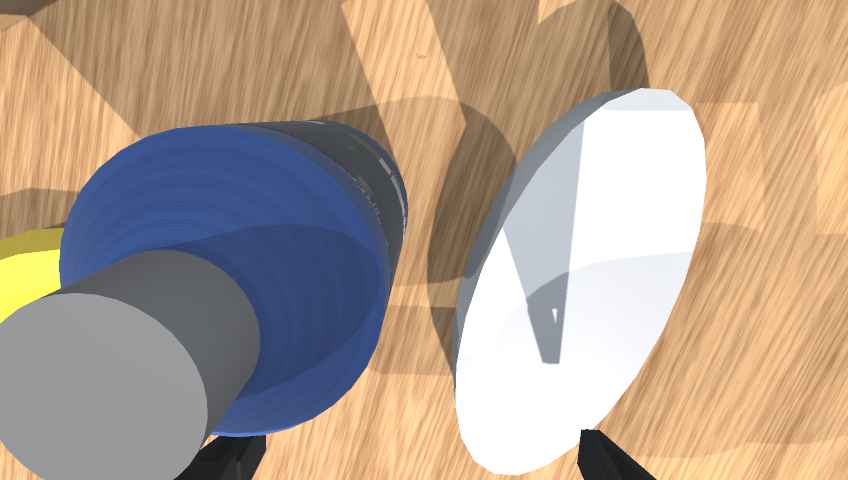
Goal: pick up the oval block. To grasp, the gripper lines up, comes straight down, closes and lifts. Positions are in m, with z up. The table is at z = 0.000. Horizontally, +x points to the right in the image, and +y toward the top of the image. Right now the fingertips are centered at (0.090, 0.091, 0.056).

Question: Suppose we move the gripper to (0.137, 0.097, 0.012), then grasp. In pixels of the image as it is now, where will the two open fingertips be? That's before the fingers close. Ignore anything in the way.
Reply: (427, 348) and (675, 358)

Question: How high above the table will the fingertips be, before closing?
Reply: 0.012 m

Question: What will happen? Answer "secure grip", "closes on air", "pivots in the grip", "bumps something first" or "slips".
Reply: secure grip

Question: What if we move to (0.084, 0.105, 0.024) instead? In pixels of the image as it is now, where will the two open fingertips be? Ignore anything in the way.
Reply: (272, 342) and (537, 352)

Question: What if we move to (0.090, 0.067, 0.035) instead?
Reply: (290, 458) and (557, 469)

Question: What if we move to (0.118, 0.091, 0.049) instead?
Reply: (362, 420) and (663, 433)

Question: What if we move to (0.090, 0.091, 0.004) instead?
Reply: (307, 354) and (542, 363)

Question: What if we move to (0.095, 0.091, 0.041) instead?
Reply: (294, 405) and (579, 417)

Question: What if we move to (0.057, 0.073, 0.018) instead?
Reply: (212, 413) and (457, 424)
